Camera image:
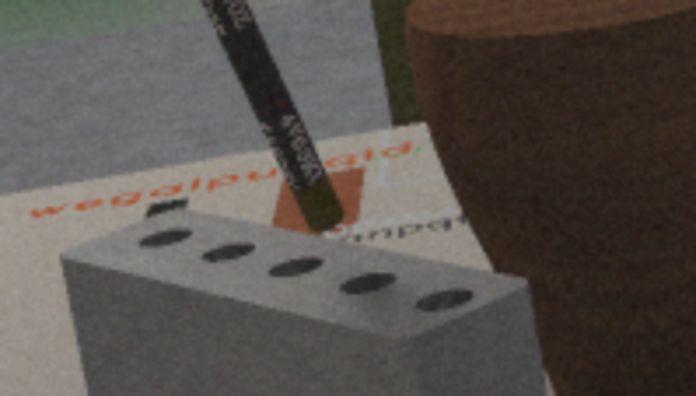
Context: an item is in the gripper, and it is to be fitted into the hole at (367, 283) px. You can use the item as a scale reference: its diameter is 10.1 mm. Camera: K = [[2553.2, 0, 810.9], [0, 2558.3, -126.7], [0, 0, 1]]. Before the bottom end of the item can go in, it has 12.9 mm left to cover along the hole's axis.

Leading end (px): (328, 224)
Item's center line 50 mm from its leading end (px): (251, 60)
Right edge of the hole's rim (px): (396, 277)
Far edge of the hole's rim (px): (366, 274)
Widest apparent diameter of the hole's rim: 58 px
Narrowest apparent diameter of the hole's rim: 18 px
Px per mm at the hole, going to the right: 4.0
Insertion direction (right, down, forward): [0.14, 0.97, 0.19]
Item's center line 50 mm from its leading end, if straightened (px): (294, 39)
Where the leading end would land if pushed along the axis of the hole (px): (337, 271)
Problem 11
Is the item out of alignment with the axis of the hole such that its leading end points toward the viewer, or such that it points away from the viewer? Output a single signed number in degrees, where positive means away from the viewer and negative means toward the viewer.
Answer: 8
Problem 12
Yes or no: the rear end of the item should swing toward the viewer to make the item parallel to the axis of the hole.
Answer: No
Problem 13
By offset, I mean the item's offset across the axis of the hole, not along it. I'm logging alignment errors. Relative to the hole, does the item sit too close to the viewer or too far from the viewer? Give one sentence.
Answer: It sits too far from the viewer.
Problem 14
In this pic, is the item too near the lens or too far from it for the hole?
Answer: Too far
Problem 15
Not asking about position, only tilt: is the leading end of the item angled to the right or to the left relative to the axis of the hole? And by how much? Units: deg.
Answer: Right, 13 deg
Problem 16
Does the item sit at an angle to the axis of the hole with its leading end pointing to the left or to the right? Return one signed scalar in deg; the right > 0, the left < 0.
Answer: 13
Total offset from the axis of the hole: 16.7 mm
